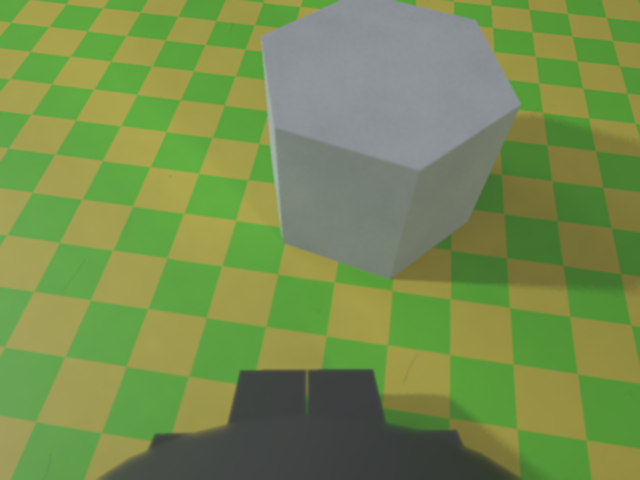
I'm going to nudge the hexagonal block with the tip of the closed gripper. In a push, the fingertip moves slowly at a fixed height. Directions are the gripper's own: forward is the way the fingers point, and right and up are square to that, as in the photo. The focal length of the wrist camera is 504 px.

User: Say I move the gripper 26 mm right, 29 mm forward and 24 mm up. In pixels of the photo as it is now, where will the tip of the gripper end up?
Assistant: [410, 237]

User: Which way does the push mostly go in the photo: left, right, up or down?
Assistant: up

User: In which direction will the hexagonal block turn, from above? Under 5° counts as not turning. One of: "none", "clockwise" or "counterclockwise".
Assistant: counterclockwise
